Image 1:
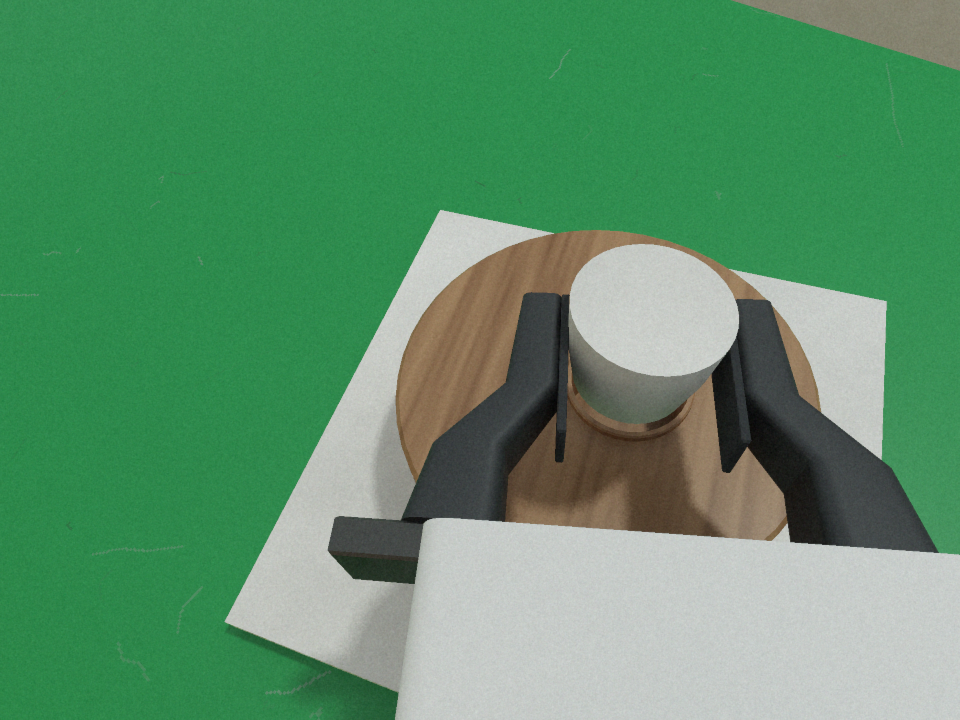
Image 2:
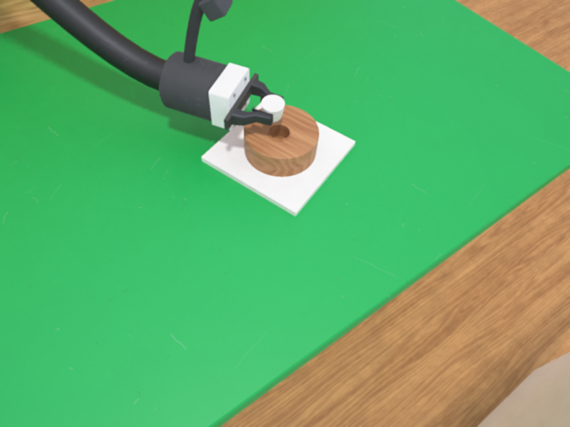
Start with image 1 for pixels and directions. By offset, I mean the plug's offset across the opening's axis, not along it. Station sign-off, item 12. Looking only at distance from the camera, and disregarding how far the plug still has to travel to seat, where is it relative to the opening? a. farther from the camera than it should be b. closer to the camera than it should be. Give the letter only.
b

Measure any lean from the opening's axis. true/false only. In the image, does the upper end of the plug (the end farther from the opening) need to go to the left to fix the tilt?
true

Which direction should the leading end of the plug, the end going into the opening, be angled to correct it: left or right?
right

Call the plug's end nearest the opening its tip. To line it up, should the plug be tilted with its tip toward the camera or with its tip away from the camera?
Tilt it 2° with its tip away from the camera.
